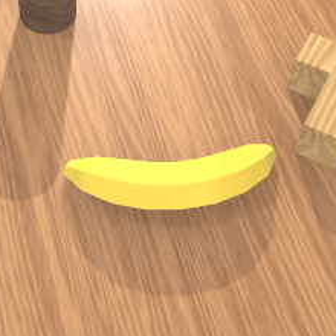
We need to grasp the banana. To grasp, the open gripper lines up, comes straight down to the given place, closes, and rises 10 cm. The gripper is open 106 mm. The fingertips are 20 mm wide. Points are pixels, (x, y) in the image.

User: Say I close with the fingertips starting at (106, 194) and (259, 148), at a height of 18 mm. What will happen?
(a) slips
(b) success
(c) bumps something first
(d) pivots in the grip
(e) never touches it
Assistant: c
